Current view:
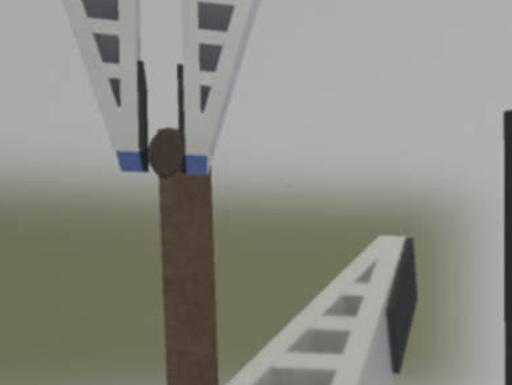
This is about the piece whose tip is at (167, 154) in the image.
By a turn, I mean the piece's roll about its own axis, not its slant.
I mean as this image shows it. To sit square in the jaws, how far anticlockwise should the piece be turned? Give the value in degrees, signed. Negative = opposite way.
11
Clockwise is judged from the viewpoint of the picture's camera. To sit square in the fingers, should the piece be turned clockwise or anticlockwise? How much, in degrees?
Anticlockwise, 11°
